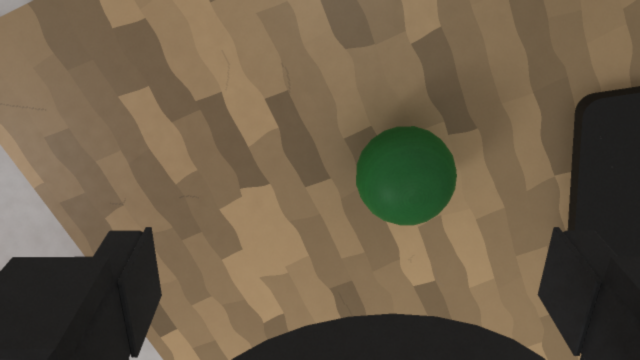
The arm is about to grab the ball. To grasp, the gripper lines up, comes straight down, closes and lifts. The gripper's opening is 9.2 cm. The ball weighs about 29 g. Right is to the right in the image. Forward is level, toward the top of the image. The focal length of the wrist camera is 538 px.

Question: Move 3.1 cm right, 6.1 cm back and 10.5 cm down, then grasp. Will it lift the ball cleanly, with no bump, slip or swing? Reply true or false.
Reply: false

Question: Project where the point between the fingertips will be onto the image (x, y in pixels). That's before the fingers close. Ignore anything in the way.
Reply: [400, 239]

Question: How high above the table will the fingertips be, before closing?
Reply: 3.1 cm
